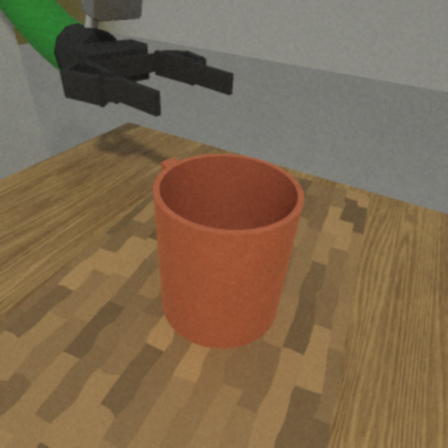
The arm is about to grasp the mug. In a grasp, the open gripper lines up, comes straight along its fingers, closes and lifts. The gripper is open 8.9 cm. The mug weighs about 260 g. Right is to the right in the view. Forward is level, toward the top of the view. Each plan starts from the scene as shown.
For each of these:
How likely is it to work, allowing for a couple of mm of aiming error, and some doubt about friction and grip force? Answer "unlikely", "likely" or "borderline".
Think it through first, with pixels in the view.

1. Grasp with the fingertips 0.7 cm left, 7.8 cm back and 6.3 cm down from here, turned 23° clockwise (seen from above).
Open fingertips: (130, 206) and (229, 186)
Their height above the table: 4.1 cm
Way in: clear.
Between the pads: nothing. They close 1.0 cm short of it.
Answer: unlikely

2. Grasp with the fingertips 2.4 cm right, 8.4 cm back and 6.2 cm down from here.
Open fingertips: (180, 224) and (251, 182)
Their height above the table: 4.2 cm
Way in: clear.
The fingers overlap it by 2.4 cm from their tips.
Width at the pads: 1.4 cm
Once gripped, the pads press on it head-on.
Weight: about 260 g
Center of mass: (218, 252)
The pads can hold that.
Answer: likely

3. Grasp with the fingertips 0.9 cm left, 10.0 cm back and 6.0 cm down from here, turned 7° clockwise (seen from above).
Open fingertips: (127, 229) and (220, 190)
Their height above the table: 4.3 cm
Way in: clear.
The fingers overlap it by 0.9 cm from their tips.
Width at the pads: 1.2 cm
Once gripped, the pads press on it head-on.
Weight: about 260 g
Center of mass: (218, 252)
The pads can hold that.
Answer: likely

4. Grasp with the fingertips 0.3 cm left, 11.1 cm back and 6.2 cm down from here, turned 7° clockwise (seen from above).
Open fingertips: (133, 242) and (227, 200)
Their height above the table: 4.2 cm
Way in: clear.
The fingers overlap it by 2.2 cm from their tips.
Width at the pads: 1.2 cm
Once gripped, the pads press on it head-on.
Weight: about 260 g
Center of mass: (218, 252)
The pads can hold that.
Answer: likely

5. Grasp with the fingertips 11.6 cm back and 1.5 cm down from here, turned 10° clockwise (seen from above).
Open fingertips: (125, 186) and (236, 152)
Their height above the table: 8.9 cm
Way in: clear.
The fingers overlap it by 2.6 cm from their tips.
Width at the pads: 1.1 cm
Once gripped, the pads press on it head-on.
Weight: about 260 g
Center of mass: (218, 252)
The pads can hold that.
Answer: likely

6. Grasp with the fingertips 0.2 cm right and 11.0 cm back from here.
Open fingertips: (135, 164) and (233, 126)
Their height above the table: 10.4 cm
Way in: clear.
Between the pads: nothing. They close 0.3 cm short of it.
Answer: unlikely

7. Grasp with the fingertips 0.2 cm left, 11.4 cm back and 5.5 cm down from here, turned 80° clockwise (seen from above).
Open fingertips: (140, 194) and (236, 235)
Their height above the table: 4.9 cm
Way in: a finger hits the mug at (251, 228).
Answer: unlikely
